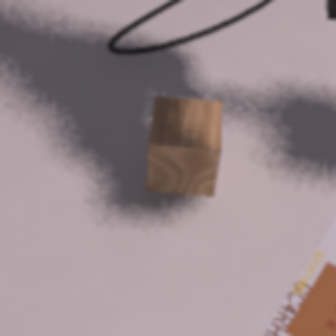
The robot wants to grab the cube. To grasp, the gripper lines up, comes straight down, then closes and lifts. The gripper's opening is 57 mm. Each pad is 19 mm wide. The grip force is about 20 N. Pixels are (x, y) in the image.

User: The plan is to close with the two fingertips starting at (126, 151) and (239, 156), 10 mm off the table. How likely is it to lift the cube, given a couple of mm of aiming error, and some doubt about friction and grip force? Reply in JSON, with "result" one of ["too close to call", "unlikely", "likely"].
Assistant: {"result": "likely"}
